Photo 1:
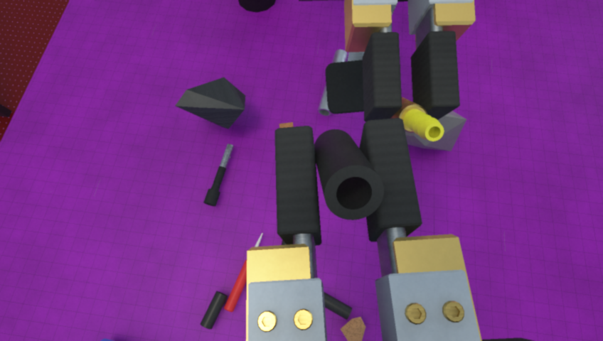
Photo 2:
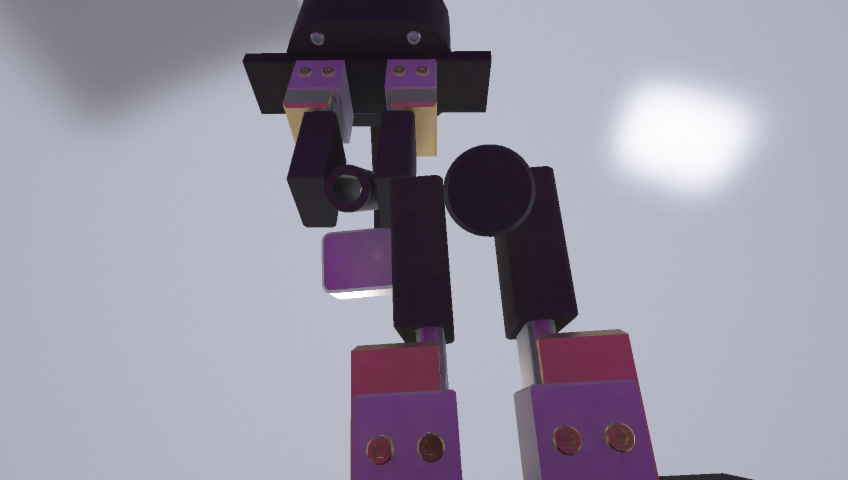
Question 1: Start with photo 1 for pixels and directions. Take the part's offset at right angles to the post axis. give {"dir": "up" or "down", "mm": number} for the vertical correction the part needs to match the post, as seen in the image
{"dir": "up", "mm": 5.6}
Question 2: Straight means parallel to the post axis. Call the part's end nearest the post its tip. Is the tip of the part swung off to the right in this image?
No.
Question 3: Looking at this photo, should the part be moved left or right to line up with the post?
It should be moved right.
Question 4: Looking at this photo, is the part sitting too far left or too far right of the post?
It's sitting too far left.
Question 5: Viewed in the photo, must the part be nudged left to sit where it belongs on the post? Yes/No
No
